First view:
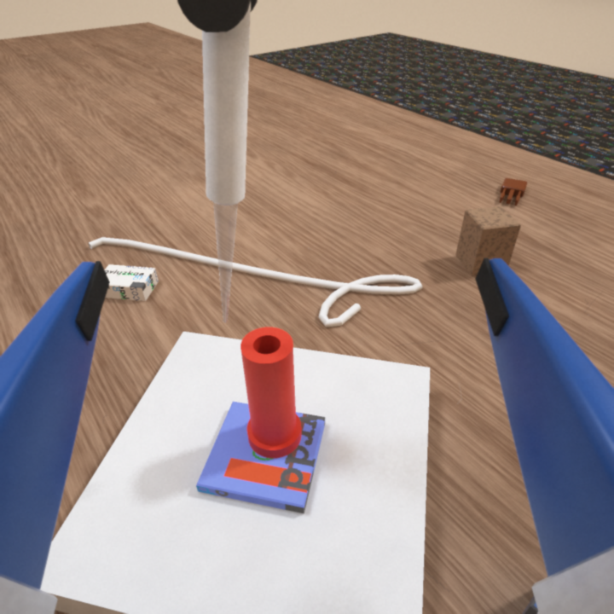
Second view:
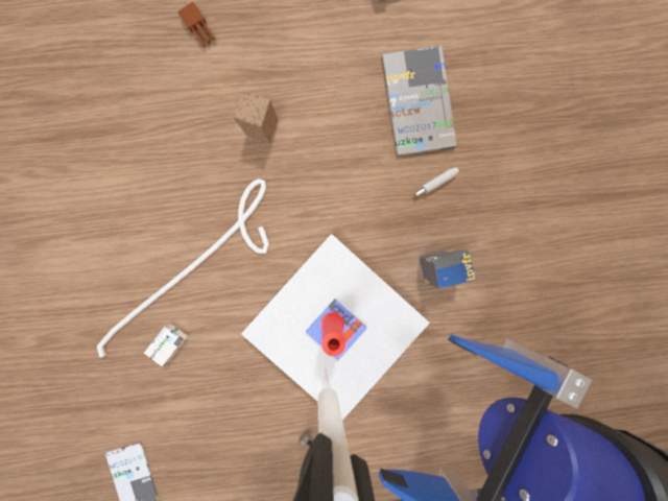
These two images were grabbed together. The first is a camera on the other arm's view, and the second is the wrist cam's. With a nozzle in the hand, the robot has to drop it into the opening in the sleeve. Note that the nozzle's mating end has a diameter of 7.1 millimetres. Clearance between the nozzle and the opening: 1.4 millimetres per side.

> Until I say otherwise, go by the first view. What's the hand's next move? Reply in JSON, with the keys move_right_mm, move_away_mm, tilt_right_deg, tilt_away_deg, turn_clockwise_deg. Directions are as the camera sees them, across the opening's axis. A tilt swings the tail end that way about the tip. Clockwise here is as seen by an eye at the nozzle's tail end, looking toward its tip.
{"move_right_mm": 13.5, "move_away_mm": -3.0, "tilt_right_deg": -7, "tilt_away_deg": 1, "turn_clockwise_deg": 0}
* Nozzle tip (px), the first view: (225, 321)
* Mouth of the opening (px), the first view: (266, 344)
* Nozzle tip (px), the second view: (324, 366)
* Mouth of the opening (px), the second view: (333, 344)
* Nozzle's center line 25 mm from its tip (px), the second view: (325, 380)
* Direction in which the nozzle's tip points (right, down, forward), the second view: [-0.08, 0.09, 0.99]
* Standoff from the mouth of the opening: 10.6 mm
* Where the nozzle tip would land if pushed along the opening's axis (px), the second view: (324, 359)
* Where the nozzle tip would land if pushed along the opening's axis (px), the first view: (228, 343)
